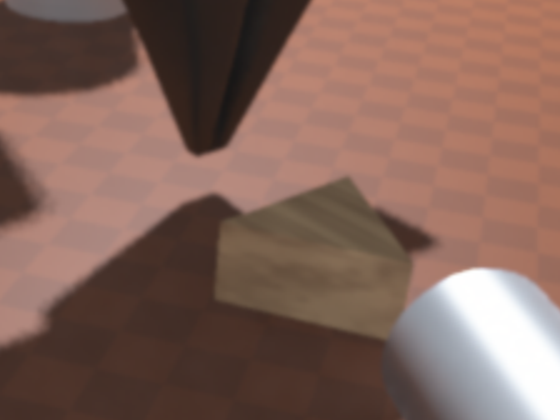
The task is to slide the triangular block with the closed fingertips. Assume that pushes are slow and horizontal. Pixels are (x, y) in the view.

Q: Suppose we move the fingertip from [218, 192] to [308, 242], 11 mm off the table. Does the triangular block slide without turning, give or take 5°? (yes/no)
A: yes
